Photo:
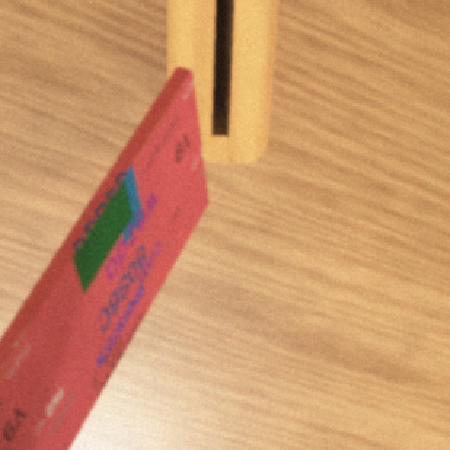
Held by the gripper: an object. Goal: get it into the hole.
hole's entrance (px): (222, 66)
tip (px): (194, 139)
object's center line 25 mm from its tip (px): (140, 230)
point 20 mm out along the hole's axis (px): (226, 94)
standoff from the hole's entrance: 46 mm
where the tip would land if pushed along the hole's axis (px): (192, 67)

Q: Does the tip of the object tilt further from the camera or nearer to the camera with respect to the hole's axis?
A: nearer

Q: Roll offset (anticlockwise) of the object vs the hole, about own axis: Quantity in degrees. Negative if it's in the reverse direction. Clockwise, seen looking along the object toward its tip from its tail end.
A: 4

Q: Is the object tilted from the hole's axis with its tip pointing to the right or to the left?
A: right

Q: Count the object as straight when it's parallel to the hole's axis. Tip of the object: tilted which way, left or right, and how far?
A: 26° to the right
